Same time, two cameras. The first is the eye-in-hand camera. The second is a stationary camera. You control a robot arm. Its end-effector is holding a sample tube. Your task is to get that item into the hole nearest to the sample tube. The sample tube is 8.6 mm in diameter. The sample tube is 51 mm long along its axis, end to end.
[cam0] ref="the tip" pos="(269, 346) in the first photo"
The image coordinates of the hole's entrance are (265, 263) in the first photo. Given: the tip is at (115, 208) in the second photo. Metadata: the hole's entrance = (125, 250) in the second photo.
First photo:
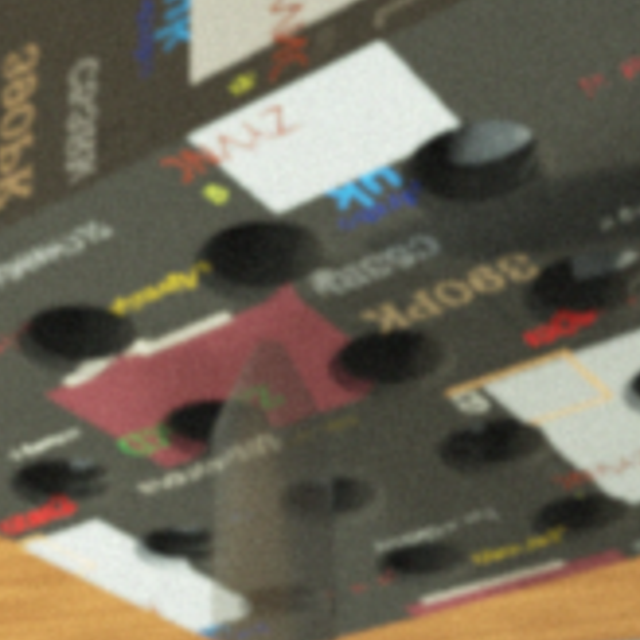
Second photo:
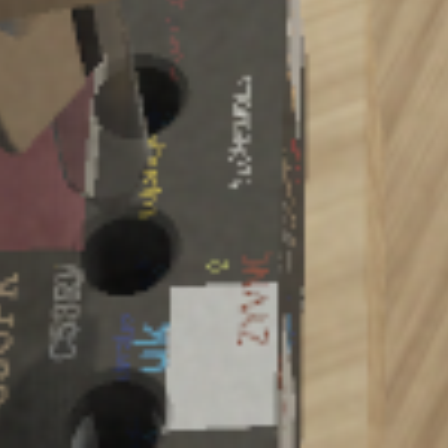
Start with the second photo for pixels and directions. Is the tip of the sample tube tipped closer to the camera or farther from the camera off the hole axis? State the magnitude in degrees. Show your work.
If it were straight, the sample tube would be seen about 36° from end-on
It's seen about 36° from end-on
Its rear end leans 36 - 36 = 0°
Answer: 0°

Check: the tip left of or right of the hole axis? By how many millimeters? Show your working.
Tip at (115, 208), hole at (125, 250)
Gap along the axis ≈ 7.4 mm
Pushed straight in, it lands at (124, 252)
Its miss has a component of 1.9 px left
Scale that way ≈ 10.28 px/mm
Offset = 1.9 / 10.28 = 0.2 mm
Answer: 0.2 mm left

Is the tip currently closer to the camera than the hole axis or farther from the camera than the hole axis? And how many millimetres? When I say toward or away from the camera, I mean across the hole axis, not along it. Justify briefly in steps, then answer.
The second photo: tip at (115, 208), hole at (125, 250)
The first photo: tip at (269, 346), hole at (265, 263)
Let g be the gap along the axis, d the offset away from the second photo's camera, and s the offset to the right in the second photo
s ≈ -0.2 mm
In the second photo it looks 4.1 mm out along the axis: 0.58 g + 0.82 d = 4.1
In the first photo it looks 6.1 mm out along the axis: 0.82 g + 0.43 d - 0.38 s = 6.1
Solving: g = 7.5 mm, d = -0.3 mm
Answer: 0.3 mm closer
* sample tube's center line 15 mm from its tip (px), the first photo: (272, 525)
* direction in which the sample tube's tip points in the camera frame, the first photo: [-0.01, -0.92, 0.39]
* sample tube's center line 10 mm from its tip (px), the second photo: (102, 145)
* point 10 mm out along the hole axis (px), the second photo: (114, 190)
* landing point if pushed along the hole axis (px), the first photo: (268, 263)
